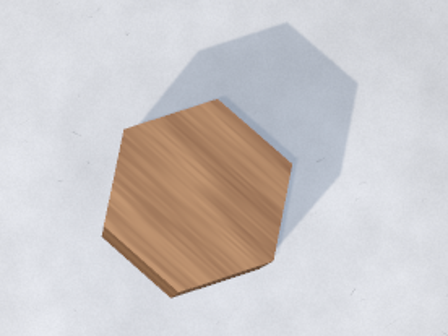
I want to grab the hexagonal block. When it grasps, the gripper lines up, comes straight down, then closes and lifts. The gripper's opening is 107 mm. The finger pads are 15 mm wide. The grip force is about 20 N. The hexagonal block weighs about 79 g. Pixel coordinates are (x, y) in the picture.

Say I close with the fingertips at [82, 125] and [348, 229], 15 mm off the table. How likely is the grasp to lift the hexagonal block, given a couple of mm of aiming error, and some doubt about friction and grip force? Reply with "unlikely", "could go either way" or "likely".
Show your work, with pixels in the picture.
Way in: clear.
The fingers overlap it by 25 mm from their tips.
Width at the pads: 62 mm
Once gripped, the pads press on it head-on.
Weight: about 79 g
Center of mass: [193, 201], 13 mm horizontally from the middle of where it's gripped
The pads can hold that.
Answer: likely
